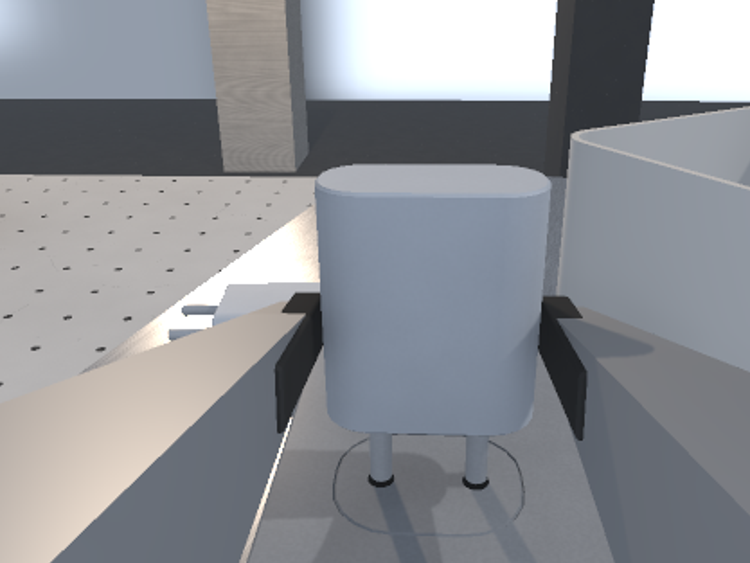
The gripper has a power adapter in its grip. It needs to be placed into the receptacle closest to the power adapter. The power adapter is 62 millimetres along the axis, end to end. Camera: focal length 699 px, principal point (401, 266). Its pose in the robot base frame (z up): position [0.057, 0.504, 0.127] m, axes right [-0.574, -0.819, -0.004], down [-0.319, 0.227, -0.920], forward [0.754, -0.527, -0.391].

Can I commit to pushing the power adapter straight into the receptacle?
Yes. It's lined up and straight, so slide it straight in.

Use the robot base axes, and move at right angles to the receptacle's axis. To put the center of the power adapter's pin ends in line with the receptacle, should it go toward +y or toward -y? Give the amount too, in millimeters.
+y, 0.3 mm

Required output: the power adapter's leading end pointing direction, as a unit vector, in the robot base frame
[0.00, 0.00, -1.00]

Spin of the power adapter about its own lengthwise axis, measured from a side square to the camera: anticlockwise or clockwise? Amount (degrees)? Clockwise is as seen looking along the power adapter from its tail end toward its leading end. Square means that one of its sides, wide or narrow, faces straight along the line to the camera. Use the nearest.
0°

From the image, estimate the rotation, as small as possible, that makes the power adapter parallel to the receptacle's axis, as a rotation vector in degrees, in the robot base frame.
[0, 0, 0]

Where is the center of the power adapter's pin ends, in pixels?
(428, 477)

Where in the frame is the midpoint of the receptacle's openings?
(428, 479)

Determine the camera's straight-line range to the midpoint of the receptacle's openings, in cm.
14.7 cm

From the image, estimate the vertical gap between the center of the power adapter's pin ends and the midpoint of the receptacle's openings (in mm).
0.2 mm

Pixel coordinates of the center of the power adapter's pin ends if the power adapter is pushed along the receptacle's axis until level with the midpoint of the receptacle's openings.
(428, 478)

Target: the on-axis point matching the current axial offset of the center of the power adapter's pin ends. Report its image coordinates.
(428, 479)

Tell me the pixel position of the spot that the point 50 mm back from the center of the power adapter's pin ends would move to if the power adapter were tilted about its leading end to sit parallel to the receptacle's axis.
(431, 246)
